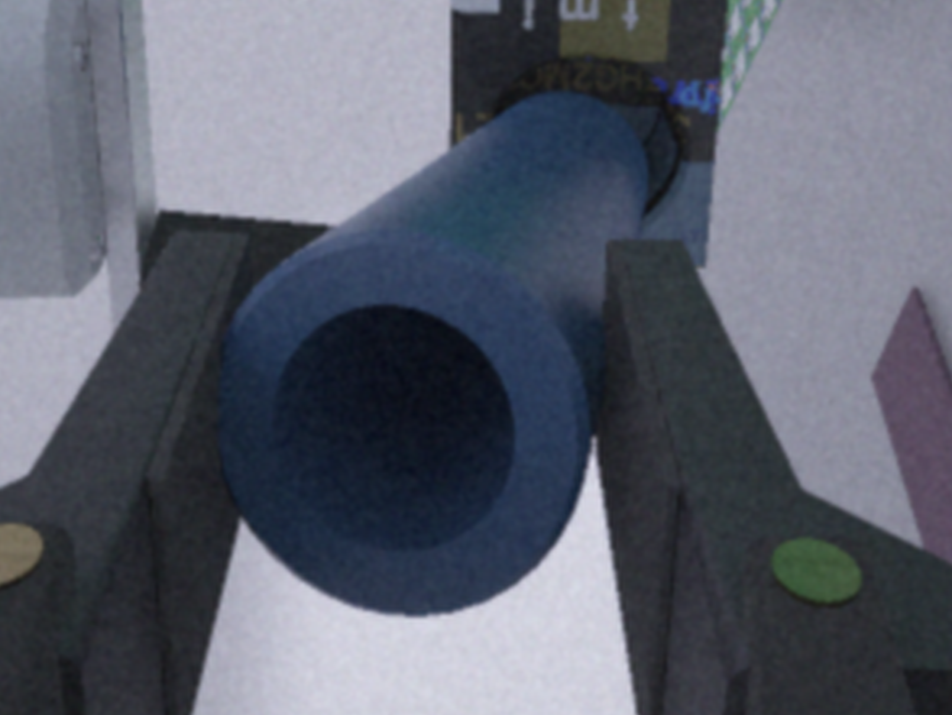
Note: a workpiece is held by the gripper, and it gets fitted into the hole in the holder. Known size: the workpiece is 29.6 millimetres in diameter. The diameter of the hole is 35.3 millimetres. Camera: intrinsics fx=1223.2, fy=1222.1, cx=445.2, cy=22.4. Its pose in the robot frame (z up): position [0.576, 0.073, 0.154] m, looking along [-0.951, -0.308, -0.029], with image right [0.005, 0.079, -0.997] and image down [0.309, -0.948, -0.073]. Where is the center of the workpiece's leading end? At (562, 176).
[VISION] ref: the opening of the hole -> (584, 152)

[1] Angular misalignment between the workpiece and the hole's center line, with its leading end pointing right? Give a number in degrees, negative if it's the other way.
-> 7
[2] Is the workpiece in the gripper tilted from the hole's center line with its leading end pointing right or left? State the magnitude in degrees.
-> Right, 7 degrees
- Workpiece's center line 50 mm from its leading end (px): (523, 232)
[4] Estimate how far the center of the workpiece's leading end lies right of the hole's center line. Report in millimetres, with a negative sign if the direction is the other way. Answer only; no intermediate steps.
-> -4.7
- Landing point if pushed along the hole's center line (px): (559, 164)
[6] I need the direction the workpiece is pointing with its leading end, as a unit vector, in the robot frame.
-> [-0.94, -0.26, -0.22]
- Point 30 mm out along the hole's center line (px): (602, 231)
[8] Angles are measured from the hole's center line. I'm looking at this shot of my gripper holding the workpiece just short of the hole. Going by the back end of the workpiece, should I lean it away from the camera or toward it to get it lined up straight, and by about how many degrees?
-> Away from the camera, 18°
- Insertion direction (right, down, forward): [0.01, -0.31, 0.95]
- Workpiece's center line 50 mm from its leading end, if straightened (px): (590, 333)
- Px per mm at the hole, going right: 5.7
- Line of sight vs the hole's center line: 25 degrees
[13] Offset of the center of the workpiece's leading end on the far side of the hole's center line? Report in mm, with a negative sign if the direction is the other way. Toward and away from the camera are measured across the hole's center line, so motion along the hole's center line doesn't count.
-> 1.3
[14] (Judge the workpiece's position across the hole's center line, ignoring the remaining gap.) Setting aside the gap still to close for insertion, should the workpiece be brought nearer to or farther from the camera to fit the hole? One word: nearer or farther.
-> nearer
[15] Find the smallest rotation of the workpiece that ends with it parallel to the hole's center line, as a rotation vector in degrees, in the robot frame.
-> [0, 12, -15]
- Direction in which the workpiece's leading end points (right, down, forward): [0.20, -0.03, 0.98]
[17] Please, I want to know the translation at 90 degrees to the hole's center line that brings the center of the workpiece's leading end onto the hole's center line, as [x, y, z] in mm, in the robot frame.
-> [0.1, 2.6, -4.1]
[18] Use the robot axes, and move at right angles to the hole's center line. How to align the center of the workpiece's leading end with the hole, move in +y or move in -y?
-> +y
